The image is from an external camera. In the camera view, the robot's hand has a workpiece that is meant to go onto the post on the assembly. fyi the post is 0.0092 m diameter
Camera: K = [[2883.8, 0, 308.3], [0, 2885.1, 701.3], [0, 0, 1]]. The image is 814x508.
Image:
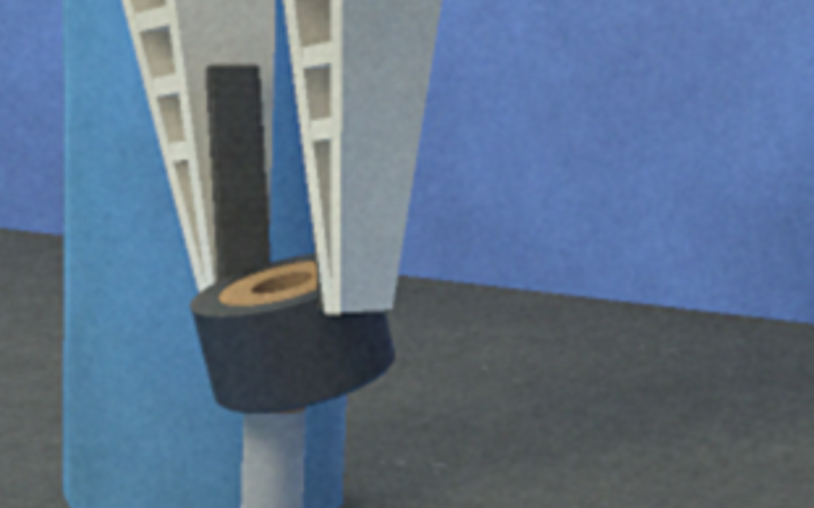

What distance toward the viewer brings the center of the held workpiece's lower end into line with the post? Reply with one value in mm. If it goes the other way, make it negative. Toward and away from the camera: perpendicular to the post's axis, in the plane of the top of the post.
0.9

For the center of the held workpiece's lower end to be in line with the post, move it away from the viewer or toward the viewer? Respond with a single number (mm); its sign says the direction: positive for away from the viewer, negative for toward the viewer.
-0.9

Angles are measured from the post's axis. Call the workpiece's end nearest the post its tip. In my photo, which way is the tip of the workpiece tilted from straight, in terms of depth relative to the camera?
Away from the camera

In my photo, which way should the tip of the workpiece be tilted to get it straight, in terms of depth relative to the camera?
Toward the camera

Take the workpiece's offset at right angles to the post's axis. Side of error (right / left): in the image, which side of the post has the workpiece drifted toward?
Right

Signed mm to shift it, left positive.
4.4 mm

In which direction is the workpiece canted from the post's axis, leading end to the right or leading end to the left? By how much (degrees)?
16° right

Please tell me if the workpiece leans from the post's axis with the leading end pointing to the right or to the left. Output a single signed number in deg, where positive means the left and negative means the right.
-16
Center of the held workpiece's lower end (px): [305, 380]
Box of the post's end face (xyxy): [244, 400, 305, 414]
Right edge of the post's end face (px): [305, 408]
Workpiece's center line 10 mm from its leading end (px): [290, 317]
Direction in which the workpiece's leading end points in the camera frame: [0.23, 0.89, 0.38]
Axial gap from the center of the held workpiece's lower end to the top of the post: 4.0 mm
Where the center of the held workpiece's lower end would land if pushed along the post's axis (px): [304, 407]
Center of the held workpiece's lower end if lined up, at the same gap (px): [276, 381]
